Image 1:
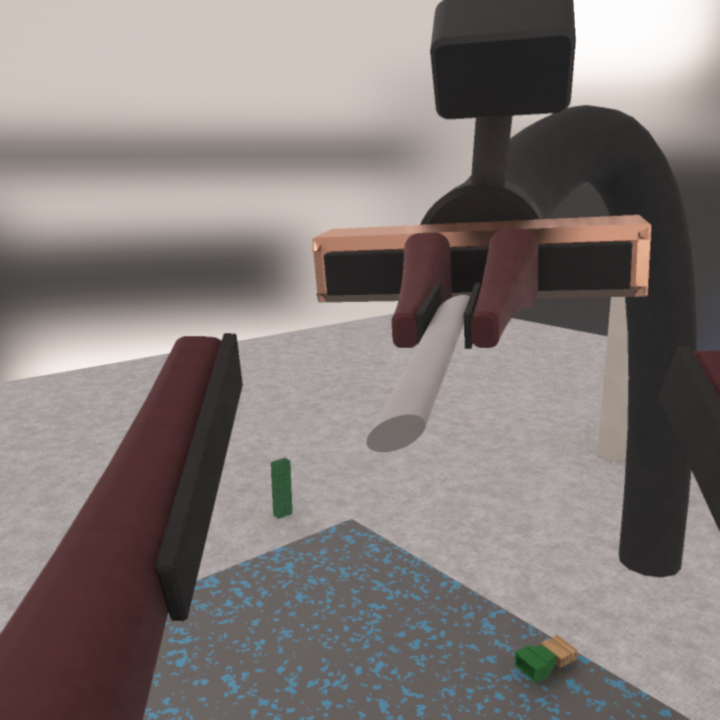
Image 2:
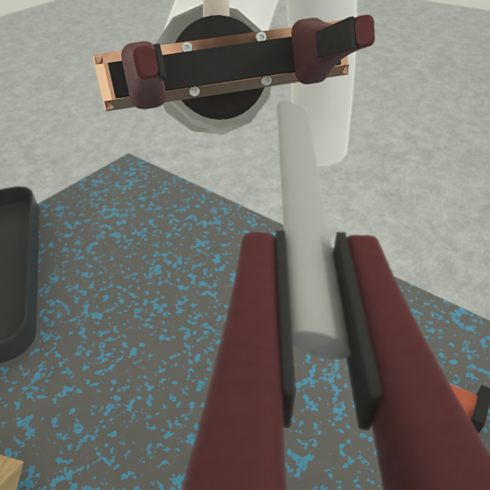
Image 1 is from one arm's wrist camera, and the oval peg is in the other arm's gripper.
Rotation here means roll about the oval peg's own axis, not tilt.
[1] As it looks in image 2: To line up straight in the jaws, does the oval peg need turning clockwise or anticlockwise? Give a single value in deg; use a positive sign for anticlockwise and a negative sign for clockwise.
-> 26
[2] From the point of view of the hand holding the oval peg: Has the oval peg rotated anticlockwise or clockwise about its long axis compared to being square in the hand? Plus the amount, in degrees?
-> Clockwise, 26°
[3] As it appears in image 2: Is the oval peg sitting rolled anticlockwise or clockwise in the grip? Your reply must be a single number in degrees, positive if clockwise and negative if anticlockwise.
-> 26
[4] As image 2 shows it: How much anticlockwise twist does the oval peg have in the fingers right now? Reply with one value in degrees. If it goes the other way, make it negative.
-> -26
